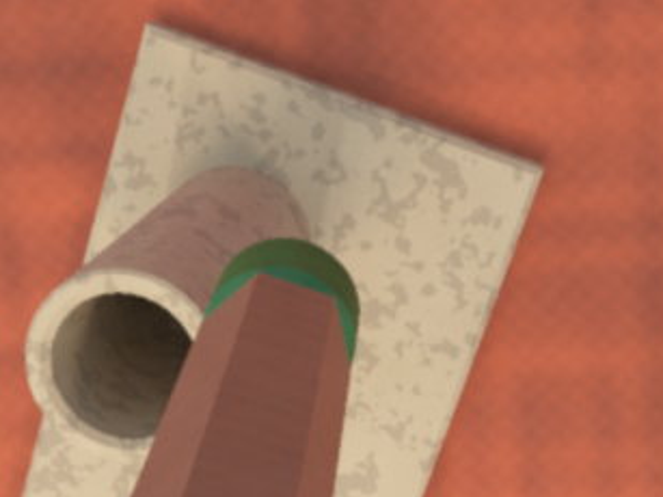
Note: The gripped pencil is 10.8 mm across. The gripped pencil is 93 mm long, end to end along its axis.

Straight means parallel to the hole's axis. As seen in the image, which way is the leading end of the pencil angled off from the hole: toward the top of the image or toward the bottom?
top
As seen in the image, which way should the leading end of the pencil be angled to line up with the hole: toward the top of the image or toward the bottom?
bottom
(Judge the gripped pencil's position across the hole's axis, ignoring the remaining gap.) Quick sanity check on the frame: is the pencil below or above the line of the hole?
Above
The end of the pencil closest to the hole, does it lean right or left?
It leans left.
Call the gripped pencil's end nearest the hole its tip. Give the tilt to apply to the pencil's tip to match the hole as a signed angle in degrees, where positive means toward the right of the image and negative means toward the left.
+5°
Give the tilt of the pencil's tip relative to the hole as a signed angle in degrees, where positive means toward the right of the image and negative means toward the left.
-5°
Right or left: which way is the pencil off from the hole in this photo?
It's off to the right.
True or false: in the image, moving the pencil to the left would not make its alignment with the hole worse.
True
